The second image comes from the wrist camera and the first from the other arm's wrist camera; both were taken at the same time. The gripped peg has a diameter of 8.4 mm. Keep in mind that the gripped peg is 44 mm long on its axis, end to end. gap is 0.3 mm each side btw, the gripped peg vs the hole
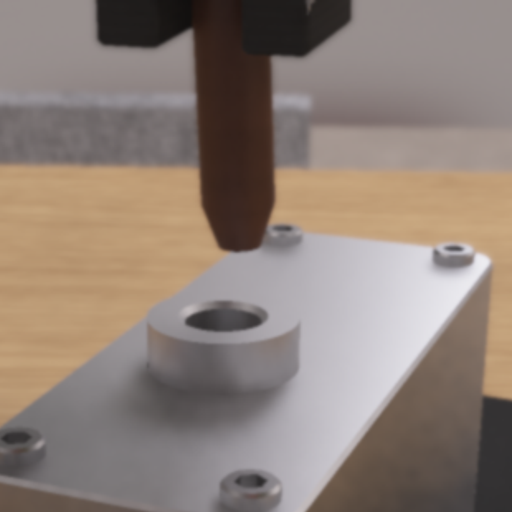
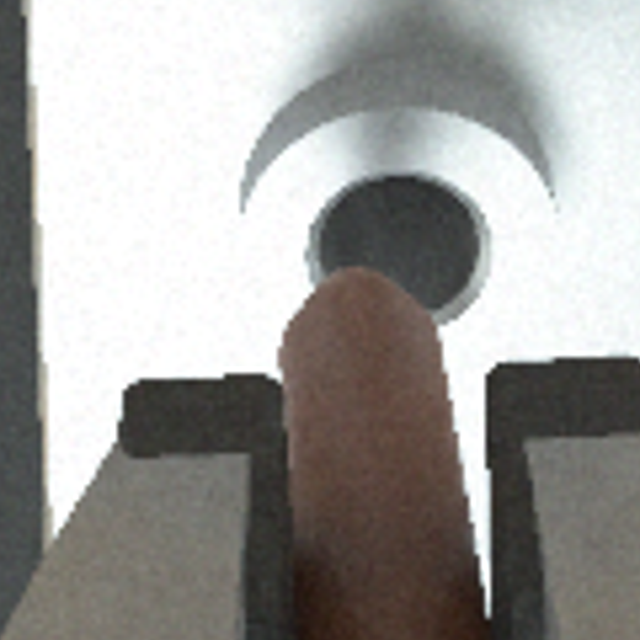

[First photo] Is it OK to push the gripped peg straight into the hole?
No. Swing the gripped peg's tail end 2° to the right, pivoting on its leading end. Move the gripped peg 1.8 mm to the left and 2.6 mm further from the camera. Then slide it straight in.
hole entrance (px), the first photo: x=223, y=315
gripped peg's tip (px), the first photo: x=239, y=245
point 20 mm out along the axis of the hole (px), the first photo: x=223, y=147
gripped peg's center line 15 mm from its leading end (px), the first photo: x=234, y=113
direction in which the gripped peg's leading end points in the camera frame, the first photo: [0.05, 0.92, 0.40]
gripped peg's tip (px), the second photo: x=354, y=308
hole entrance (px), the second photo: x=399, y=254
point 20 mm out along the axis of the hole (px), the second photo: x=411, y=444
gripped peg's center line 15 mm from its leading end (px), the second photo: x=372, y=457
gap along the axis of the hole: 9.4 mm
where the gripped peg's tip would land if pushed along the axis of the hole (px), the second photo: x=352, y=226
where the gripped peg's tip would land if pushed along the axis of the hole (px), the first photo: x=239, y=323
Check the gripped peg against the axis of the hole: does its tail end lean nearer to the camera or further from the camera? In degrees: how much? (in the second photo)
nearer, 1°
